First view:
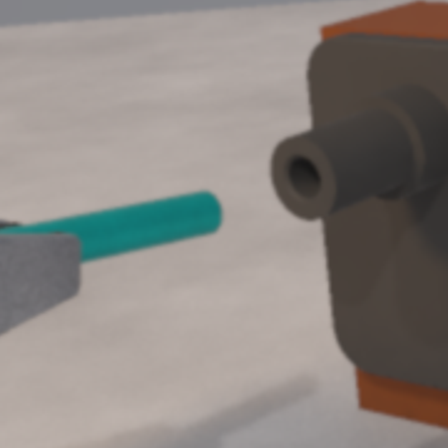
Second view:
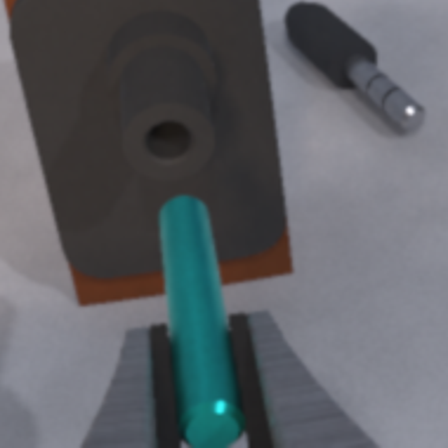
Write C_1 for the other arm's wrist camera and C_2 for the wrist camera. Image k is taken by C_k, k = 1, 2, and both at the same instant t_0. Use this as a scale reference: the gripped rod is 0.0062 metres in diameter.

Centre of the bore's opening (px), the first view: [302, 178]
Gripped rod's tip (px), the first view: [210, 211]
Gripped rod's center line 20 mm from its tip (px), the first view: [90, 237]
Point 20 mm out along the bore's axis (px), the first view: [198, 218]
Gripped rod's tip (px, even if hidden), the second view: [183, 215]
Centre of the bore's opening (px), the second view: [168, 142]
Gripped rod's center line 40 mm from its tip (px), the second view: [210, 412]
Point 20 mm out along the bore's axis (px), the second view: [178, 226]
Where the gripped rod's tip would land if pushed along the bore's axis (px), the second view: [174, 138]
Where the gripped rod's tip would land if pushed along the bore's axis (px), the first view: [305, 175]
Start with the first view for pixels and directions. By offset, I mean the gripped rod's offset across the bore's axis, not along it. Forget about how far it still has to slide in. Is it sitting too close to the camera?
Yes
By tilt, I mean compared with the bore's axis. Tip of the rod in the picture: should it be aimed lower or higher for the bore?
higher
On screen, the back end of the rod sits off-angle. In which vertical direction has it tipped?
Up
